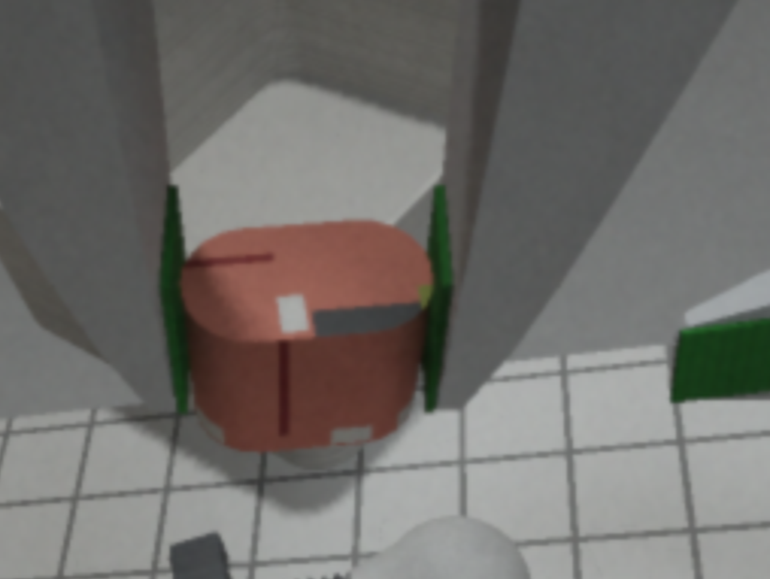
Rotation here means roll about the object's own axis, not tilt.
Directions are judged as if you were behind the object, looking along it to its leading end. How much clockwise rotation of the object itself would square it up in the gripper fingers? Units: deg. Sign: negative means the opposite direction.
+7

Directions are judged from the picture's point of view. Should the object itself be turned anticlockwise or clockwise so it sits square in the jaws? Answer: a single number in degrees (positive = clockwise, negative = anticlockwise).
+7

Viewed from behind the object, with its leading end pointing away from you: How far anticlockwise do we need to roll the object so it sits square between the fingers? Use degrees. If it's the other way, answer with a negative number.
-7

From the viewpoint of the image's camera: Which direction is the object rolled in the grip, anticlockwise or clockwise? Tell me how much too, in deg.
Anticlockwise, 7 degrees
